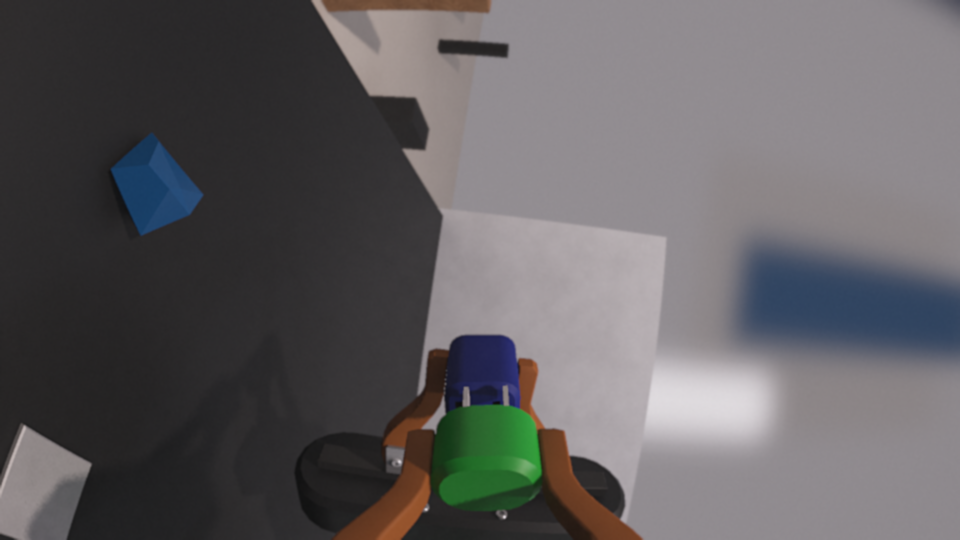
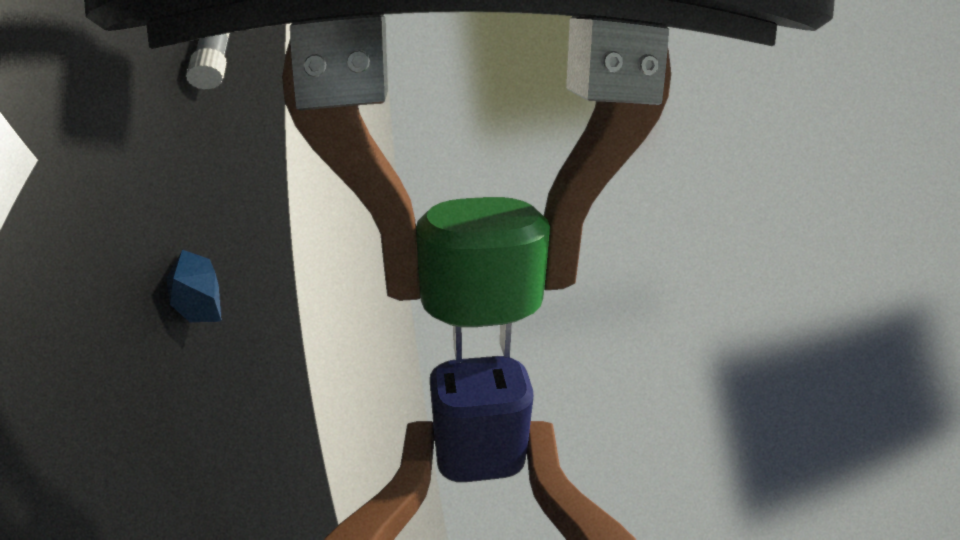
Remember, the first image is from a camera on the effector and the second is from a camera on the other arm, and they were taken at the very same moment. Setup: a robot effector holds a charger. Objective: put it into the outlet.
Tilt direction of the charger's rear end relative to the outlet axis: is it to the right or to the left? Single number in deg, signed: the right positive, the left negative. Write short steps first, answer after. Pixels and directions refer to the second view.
Tip at (481, 353)
30 mm back along its center line: (482, 255)
If it were straight, that would be at (482, 255)
The difference has a component of 0.0 px to the right
At about 4.29 px/mm, that's 0.0 / 4.29 = 0.0 mm
Its rear end leans asin(0.0 / 30) = 0° that way
Answer: 0

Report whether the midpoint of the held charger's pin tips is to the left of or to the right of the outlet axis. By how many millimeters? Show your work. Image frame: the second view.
Tip at (481, 353), outlet at (474, 380)
Gap along the axis ≈ 1.4 mm
Pushed straight in, it lands at (481, 357)
Its miss has a component of 6.2 px to the right
Scale that way ≈ 3.81 px/mm
Offset = 6.2 / 3.81 = 1.6 mm
Answer: 1.6 mm right

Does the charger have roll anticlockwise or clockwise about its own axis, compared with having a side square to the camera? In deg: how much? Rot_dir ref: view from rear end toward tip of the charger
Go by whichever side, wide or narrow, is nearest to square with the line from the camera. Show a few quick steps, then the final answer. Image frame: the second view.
Across its tip, its midline runs from (455, 356) to (507, 350)
Square to the camera, that would run from (454, 353) to (507, 353)
So it's rolled about 11° anticlockwise
Answer: 11° anticlockwise

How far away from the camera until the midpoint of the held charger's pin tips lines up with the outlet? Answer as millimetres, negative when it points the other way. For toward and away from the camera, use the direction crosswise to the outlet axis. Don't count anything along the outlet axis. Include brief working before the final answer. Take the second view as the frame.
The second view: tip at (481, 353), outlet at (474, 380)
The first view: tip at (486, 392), outlet at (477, 409)
Let g be the gap along the axis, d the offset away from the second view's camera, and s the offset to the right in the second view
s ≈ 1.6 mm
In the second view it looks 7.4 mm out along the axis: 0.72 g + 0.7 d - 0.01 s = 7.4
In the first view it looks -5.5 mm out along the axis: 0.68 g - 0.72 d + 0.08 s = -5.5
Solving: g = 1.4 mm, d = 9.1 mm
Answer: -9.1
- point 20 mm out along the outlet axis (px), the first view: (477, 452)
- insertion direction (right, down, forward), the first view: [0.01, -0.44, 0.90]
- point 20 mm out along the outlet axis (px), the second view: (475, 318)
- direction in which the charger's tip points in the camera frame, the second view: [-0.01, 0.86, 0.51]
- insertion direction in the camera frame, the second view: [-0.01, 0.86, 0.51]
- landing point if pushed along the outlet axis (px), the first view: (486, 390)
